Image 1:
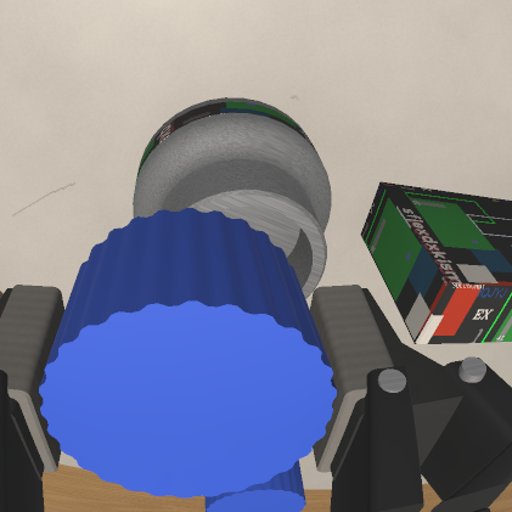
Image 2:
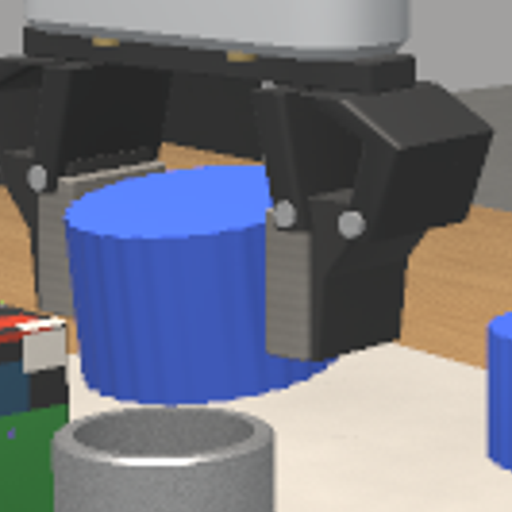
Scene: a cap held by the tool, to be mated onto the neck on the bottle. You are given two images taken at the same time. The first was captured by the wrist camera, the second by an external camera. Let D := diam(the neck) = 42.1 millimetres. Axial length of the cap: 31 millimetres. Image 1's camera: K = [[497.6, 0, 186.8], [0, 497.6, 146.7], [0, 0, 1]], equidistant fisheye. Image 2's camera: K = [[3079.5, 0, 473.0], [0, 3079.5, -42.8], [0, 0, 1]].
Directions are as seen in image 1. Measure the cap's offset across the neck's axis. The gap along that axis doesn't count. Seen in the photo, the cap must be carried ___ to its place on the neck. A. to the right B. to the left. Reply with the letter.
A
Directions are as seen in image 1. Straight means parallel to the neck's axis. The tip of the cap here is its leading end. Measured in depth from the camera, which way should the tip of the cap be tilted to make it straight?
Toward the camera
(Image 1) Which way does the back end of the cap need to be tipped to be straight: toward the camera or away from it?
The back end needs to be tipped away from the camera.
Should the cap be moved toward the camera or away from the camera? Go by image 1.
away from the camera
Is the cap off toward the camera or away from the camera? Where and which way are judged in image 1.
toward the camera
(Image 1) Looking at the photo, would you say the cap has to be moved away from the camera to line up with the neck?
Yes
